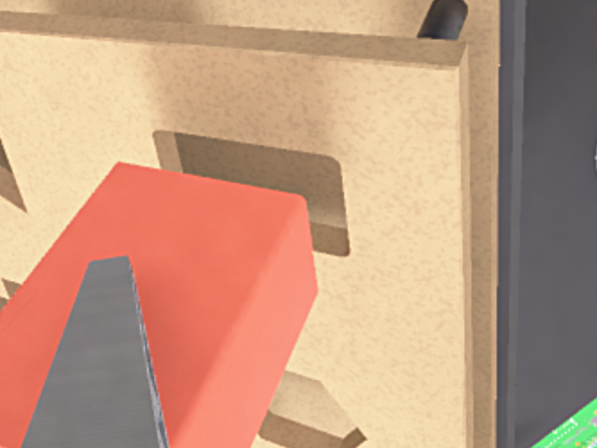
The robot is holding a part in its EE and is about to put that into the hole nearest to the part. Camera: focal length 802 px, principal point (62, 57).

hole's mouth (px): (247, 191)
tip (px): (213, 225)
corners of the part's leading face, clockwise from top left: (114, 159), (305, 195), (319, 295), (140, 249)
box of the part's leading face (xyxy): [114, 159, 319, 295]
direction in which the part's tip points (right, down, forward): [0.53, -0.53, 0.66]
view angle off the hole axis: 48.2°
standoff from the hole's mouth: 12.2 mm
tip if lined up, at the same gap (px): (216, 245)
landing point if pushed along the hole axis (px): (245, 171)

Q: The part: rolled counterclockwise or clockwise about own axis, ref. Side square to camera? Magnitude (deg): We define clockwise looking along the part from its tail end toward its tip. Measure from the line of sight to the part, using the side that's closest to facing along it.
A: 30.2° counterclockwise

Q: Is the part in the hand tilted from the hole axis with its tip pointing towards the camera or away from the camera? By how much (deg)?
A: 0.0°

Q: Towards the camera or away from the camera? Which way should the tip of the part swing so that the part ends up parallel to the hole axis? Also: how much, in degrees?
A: 0.0°

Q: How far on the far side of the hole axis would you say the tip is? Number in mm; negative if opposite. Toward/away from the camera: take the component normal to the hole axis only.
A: -3.8

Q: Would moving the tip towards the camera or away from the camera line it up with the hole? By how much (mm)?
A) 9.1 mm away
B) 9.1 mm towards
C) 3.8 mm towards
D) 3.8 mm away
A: D
